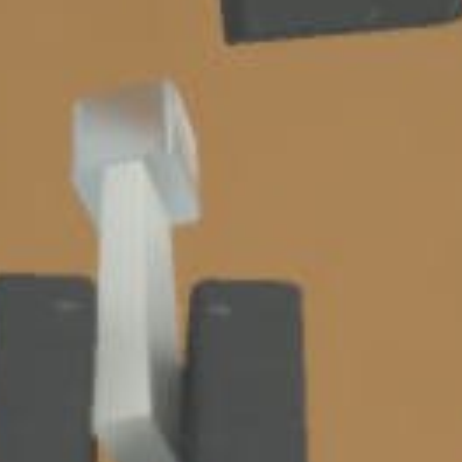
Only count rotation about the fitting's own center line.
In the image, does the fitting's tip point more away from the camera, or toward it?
away
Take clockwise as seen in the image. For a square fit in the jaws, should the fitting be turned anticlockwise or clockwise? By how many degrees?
18° clockwise
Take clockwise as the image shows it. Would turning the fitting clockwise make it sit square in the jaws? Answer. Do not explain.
yes
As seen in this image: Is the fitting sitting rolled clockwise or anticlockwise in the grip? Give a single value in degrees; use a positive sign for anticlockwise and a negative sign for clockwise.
18
